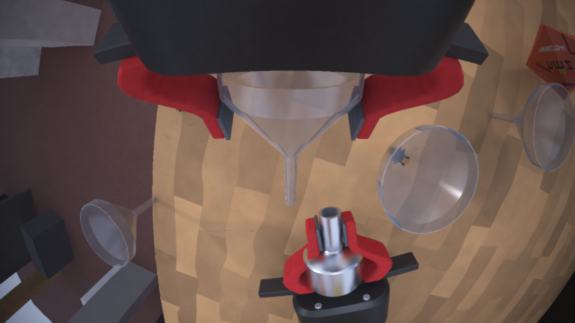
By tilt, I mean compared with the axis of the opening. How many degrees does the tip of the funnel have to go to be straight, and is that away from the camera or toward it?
19°, toward the camera
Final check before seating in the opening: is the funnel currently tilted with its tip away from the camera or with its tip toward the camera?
It is tilted with its tip 19° away from the camera.
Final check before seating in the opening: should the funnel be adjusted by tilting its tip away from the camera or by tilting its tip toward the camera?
It should be adjusted by tilting its tip 19° toward the camera.
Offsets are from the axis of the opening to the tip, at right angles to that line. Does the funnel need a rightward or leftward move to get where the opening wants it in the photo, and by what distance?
Rightward, 22.2 mm
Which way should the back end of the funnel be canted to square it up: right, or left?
It should be canted left.
